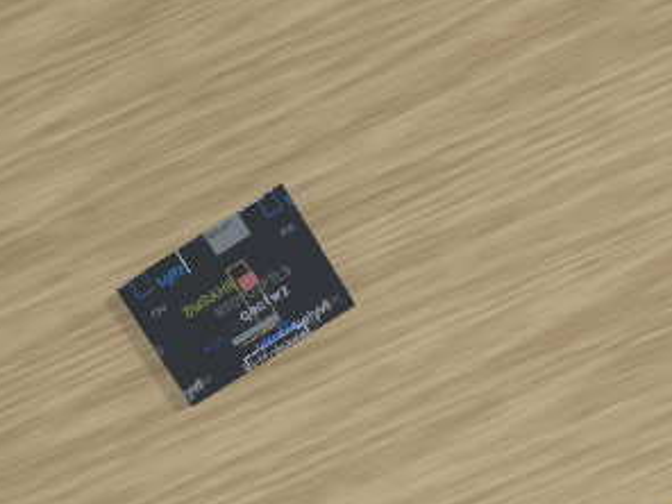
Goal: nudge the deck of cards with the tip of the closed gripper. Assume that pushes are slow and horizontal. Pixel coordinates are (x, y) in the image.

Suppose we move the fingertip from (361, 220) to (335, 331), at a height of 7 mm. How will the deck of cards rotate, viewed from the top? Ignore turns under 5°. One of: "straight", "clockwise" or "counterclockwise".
clockwise
